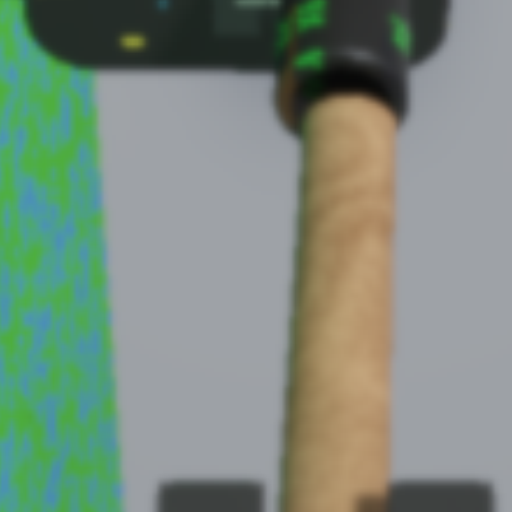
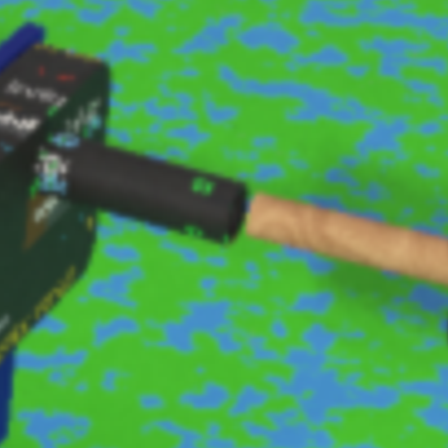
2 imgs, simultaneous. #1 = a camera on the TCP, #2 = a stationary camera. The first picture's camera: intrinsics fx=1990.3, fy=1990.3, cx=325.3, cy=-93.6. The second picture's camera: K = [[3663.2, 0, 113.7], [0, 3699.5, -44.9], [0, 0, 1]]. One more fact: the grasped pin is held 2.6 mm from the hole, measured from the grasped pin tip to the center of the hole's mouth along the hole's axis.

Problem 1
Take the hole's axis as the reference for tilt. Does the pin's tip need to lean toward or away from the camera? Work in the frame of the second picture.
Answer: It needs to lean away from the camera.

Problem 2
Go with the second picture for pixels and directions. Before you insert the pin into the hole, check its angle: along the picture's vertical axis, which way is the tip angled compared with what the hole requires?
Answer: Down

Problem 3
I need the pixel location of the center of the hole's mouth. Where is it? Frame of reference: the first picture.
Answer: (341, 104)

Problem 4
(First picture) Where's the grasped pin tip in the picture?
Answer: (349, 129)

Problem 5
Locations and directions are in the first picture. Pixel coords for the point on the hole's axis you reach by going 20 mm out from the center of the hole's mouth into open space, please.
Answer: (338, 278)

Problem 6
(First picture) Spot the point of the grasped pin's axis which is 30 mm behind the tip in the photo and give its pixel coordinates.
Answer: (336, 438)

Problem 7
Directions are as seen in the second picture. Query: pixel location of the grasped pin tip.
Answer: (252, 214)

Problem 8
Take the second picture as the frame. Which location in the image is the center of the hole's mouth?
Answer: (237, 214)

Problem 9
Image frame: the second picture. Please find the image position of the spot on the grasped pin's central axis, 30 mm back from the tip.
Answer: (419, 255)

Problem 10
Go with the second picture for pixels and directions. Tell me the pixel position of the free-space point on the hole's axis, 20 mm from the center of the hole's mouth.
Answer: (344, 244)

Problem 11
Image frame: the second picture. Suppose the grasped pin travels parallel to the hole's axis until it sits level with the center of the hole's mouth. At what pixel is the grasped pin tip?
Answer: (238, 210)

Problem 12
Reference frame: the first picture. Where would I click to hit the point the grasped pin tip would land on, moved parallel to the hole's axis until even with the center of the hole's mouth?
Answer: (349, 108)

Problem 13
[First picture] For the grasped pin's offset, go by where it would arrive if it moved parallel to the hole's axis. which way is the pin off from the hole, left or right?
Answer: right

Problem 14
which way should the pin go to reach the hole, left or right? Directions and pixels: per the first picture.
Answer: left
